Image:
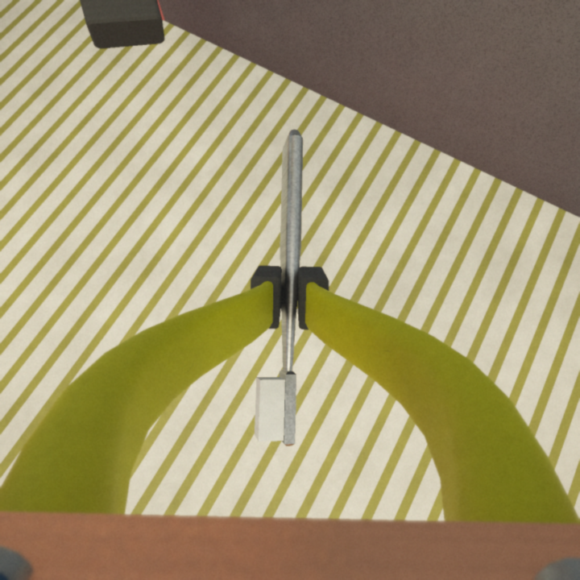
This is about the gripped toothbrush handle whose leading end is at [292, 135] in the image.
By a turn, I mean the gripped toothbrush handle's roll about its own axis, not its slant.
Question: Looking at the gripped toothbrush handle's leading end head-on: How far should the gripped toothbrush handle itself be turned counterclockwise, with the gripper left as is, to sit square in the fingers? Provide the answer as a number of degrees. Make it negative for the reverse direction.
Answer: -14
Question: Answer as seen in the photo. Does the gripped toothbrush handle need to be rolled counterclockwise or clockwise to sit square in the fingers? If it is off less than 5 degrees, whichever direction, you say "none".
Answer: Counterclockwise
